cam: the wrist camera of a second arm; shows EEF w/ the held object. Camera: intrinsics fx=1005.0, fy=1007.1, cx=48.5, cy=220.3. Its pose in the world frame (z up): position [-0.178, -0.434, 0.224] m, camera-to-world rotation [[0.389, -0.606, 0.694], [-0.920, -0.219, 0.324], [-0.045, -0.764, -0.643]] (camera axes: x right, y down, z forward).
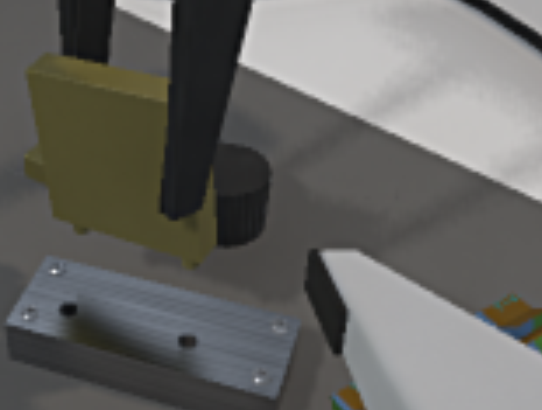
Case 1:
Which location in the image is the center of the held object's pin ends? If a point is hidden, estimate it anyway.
(134, 247)

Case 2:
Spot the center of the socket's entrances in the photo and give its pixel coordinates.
(126, 325)

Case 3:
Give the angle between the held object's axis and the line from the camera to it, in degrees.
49

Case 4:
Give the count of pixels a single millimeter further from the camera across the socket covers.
2.5

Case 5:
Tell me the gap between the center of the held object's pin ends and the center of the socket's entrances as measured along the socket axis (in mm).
17

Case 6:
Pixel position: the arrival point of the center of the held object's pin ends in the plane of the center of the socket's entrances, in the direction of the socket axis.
(134, 290)

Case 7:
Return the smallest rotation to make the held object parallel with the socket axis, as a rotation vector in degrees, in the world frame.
[6, 1, 0]

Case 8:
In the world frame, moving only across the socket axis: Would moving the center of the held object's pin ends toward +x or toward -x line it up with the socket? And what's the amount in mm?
14 mm -x

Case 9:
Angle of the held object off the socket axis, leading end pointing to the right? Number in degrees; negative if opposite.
6

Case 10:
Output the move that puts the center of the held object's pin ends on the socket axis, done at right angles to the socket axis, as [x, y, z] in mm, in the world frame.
[-14.1, -2.6, 0.0]

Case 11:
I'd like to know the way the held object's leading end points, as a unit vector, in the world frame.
[0.02, -0.11, -0.99]

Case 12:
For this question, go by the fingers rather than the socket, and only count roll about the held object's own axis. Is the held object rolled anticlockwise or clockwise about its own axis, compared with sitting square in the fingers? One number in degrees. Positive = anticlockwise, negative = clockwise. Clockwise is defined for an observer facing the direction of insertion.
25

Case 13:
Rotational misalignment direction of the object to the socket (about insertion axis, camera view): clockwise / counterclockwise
clockwise

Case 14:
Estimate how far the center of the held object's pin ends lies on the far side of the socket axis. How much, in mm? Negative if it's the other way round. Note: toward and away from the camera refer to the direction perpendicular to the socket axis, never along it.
14

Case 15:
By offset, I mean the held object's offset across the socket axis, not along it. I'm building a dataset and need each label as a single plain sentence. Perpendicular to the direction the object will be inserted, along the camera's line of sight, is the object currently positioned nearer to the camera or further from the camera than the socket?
It is positioned further from the camera.

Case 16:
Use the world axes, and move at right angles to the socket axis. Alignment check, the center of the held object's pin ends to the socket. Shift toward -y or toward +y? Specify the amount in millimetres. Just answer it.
3 mm -y
